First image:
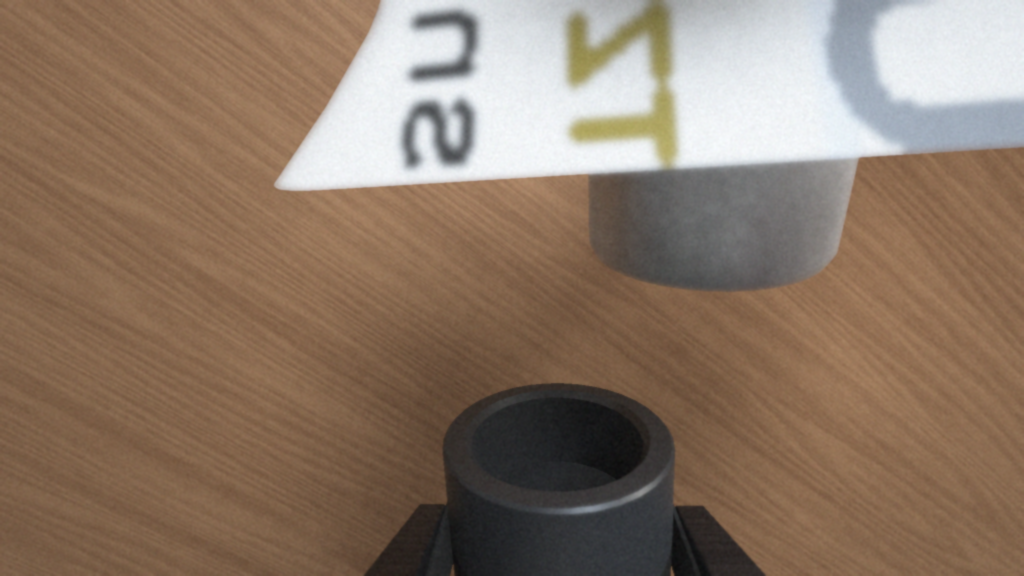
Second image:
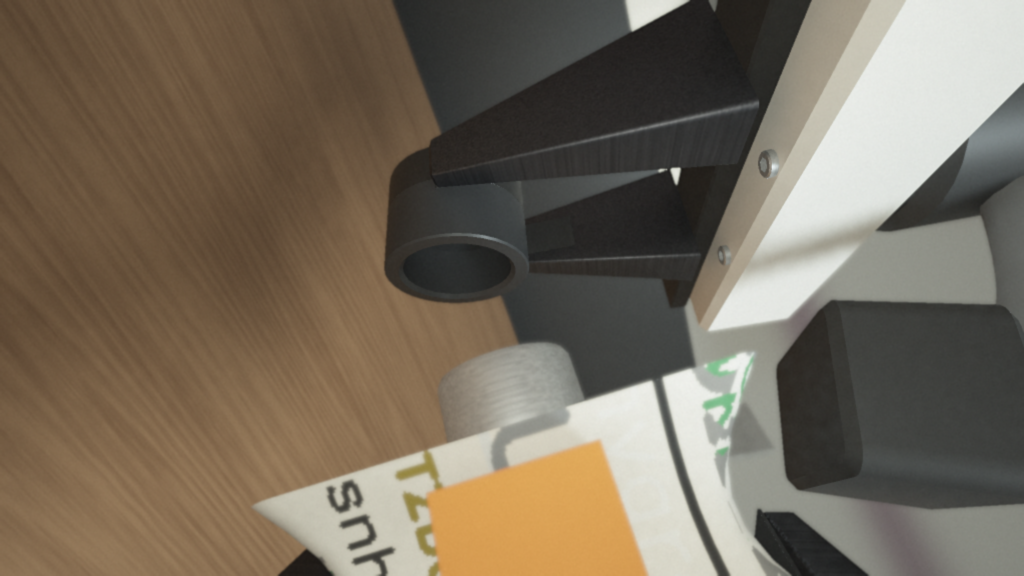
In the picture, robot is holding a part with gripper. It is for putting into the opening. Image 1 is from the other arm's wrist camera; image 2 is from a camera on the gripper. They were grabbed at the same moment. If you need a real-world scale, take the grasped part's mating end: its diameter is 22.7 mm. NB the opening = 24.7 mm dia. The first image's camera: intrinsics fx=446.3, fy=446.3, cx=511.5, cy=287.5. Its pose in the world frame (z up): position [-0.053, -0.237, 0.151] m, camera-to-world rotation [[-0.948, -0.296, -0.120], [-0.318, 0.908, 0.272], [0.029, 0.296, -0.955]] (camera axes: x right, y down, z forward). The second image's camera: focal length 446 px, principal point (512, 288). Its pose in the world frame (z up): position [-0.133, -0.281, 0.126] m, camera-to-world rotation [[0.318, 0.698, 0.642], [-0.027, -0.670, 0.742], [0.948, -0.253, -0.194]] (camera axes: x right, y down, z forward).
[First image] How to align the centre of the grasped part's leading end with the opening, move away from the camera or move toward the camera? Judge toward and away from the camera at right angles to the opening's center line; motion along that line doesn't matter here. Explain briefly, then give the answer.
The first image: tip at (701, 246), opening at (555, 430)
The second image: tip at (502, 370), opening at (458, 274)
Let g be the gap along the axis, d the offset away from the first image's camera, and s the offset to the right in the first image
s ≈ 17.1 mm
In the first image it looks 18.0 mm out along the axis: 0.86 g + 0.51 d - 0.07 s = 18.0
In the second image it looks 7.2 mm across the axis (right is positive): -0.99 d - 0.14 s = 7.2
Solving: g = 28.1 mm, d = -9.7 mm
Final answer: Away

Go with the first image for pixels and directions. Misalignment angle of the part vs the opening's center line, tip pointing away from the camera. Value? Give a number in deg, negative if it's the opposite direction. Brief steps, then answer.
If it were straight, the part would be seen about 82° from end-on
It's seen about 70° from end-on
Its back end leans 82 - 70 = 12° toward the camera, so its tip points away from the camera
Final answer: 12

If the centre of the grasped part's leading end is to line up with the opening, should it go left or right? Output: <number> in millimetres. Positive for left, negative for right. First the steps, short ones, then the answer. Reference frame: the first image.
Tip at (701, 246), opening at (555, 430)
Gap along the axis ≈ 28.2 mm
Pushed straight in, it lands at (690, 485)
Its miss has a component of 133.8 px right
Scale that way ≈ 7.81 px/mm
Offset = 133.8 / 7.81 = 17.1 mm
Final answer: 17.1

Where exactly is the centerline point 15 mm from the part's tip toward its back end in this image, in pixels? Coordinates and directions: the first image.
(715, 87)

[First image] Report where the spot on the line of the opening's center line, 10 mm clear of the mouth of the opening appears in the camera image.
(553, 367)

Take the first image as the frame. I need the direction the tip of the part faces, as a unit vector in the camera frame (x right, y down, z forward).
[0.09, 0.91, 0.41]

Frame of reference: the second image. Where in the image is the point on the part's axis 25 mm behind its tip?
(548, 533)

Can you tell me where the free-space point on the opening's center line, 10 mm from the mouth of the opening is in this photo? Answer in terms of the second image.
(458, 314)

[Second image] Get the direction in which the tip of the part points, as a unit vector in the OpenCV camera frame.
[-0.27, -0.86, 0.44]

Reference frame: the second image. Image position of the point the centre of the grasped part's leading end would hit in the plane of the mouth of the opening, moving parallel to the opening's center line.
(494, 229)

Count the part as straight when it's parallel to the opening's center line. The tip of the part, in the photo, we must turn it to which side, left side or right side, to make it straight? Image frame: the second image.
right

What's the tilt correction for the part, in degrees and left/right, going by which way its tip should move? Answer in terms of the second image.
12° right
